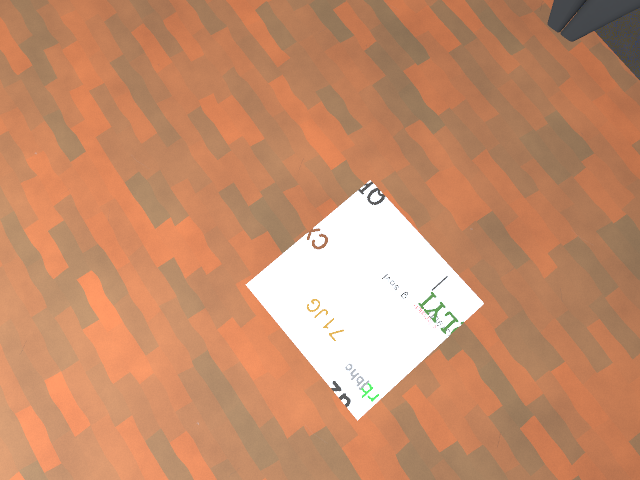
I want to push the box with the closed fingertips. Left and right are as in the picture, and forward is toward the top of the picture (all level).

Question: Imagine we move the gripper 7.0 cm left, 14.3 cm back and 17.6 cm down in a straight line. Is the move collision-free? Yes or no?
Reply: No
